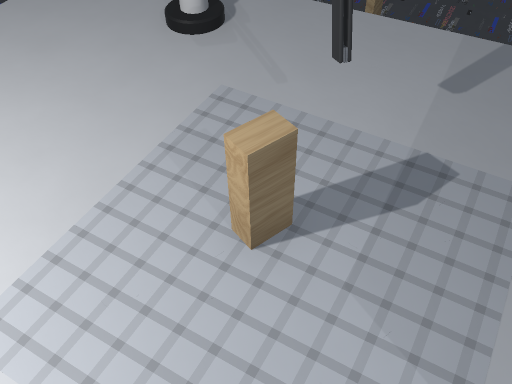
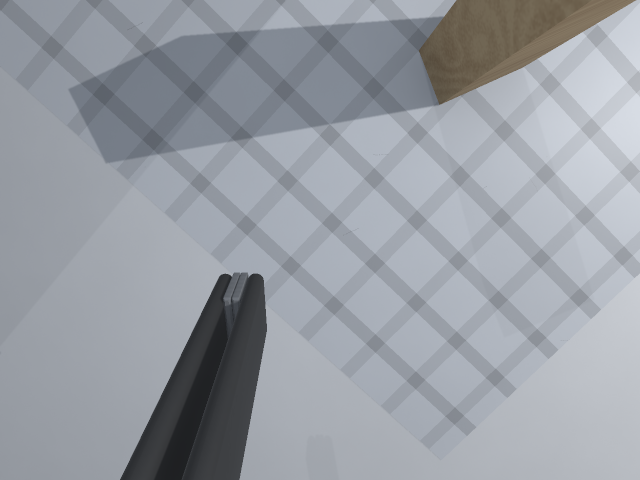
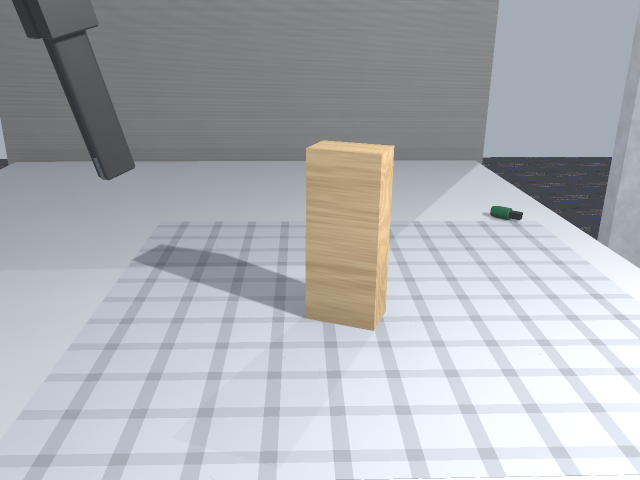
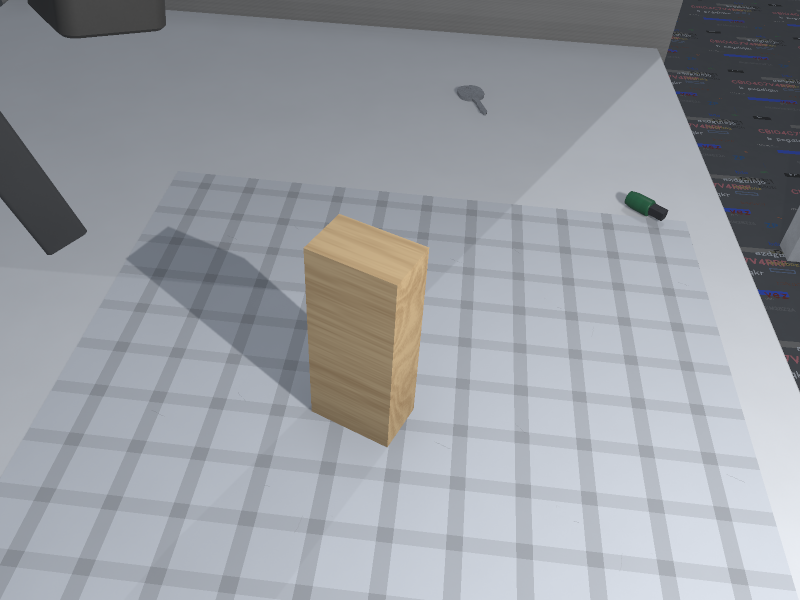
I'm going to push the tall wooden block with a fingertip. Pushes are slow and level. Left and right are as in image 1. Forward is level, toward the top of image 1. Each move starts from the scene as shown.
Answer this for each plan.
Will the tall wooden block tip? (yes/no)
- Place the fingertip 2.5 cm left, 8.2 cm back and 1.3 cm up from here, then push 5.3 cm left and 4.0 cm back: yes
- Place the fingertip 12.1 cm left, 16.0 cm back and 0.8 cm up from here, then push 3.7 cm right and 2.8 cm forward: yes
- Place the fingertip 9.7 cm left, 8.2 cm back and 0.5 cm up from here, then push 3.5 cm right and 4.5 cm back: yes
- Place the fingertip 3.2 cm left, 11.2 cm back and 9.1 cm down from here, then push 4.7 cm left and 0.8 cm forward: no
